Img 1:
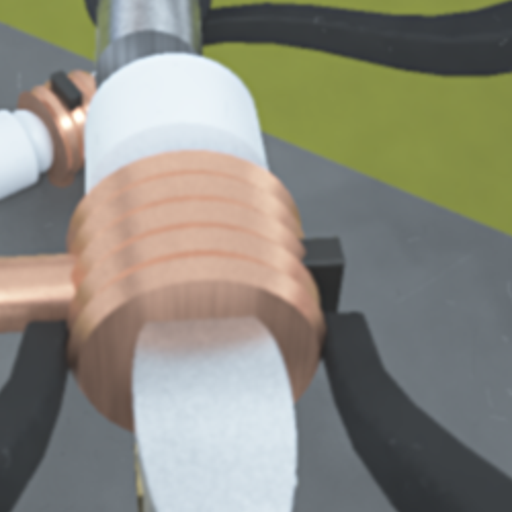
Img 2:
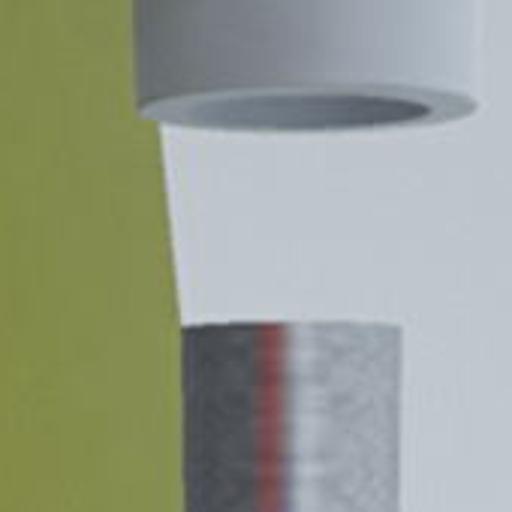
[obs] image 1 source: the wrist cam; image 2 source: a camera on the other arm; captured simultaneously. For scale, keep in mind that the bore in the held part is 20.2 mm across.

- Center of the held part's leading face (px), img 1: (170, 128)
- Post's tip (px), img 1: (149, 79)
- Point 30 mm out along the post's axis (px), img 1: (151, 187)
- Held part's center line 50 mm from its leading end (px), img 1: (197, 355)
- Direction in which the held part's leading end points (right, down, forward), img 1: [-0.08, -0.73, 0.68]
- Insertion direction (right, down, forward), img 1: [-0.03, -0.73, 0.68]
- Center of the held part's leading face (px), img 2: (307, 112)
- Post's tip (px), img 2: (291, 327)
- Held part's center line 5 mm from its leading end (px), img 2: (307, 45)
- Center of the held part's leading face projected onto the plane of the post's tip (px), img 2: (307, 325)
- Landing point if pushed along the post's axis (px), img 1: (168, 72)
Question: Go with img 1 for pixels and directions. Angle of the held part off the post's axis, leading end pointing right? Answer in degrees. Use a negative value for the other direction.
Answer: -2.8
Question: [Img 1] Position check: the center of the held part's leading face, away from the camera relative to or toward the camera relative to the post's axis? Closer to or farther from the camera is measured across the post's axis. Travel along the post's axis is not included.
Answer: Toward
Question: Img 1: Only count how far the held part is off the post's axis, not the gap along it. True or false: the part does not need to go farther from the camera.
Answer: False
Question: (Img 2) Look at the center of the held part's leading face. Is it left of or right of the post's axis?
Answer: Right
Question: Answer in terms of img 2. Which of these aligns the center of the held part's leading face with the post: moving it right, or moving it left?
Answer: Left
